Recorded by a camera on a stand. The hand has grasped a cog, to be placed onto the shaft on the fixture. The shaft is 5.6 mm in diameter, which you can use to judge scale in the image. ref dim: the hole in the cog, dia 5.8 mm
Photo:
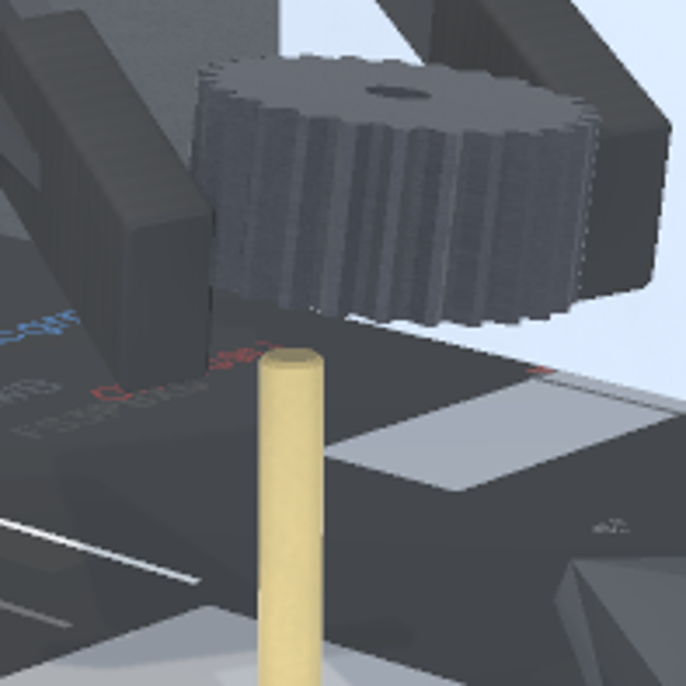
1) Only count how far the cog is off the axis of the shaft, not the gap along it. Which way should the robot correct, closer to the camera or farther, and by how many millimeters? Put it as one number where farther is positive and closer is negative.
-2.6 mm
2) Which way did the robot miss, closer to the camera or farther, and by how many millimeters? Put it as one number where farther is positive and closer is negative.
+2.6 mm
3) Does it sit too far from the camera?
Yes.
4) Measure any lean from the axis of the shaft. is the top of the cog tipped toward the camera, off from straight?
no
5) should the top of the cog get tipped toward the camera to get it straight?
yes
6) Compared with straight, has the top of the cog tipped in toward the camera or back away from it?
It has tipped 3 degrees back away from the camera.
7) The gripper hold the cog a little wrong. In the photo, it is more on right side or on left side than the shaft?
Right side
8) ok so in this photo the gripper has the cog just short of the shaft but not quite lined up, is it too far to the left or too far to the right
too far to the right
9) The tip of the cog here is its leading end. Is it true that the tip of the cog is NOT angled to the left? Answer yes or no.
no
